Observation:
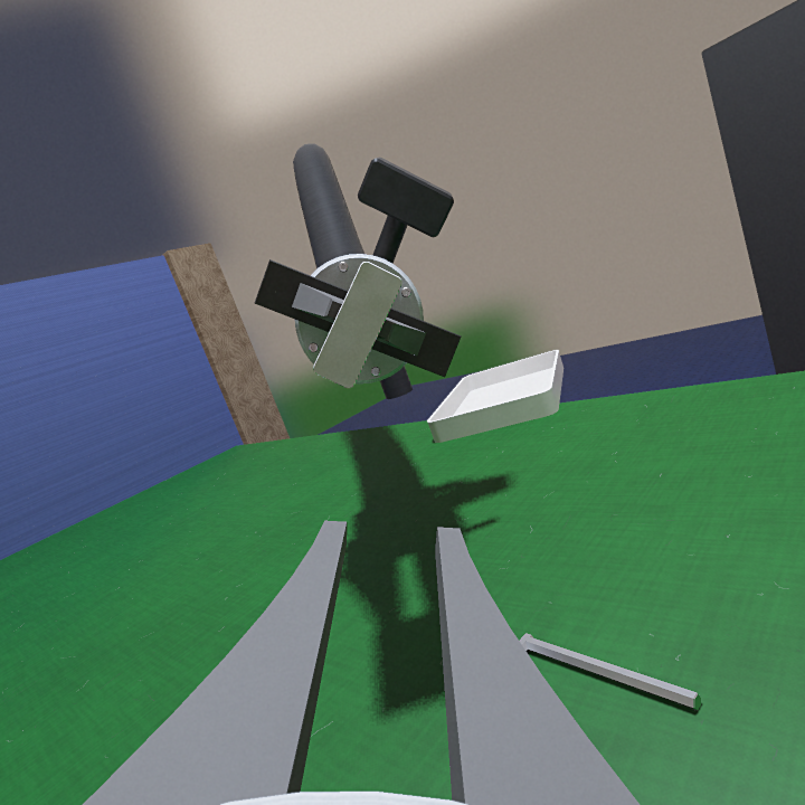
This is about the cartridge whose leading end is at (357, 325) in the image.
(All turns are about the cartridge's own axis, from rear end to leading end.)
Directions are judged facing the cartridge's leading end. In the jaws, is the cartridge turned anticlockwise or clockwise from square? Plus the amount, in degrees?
Clockwise, 4 deg
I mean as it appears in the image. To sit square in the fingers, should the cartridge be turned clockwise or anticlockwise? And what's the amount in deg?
Anticlockwise, 4 deg
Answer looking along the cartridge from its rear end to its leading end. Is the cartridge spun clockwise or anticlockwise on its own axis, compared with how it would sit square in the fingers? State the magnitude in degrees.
Anticlockwise, 4 deg
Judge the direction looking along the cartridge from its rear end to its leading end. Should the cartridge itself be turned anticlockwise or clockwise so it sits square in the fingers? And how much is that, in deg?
Clockwise, 4 deg
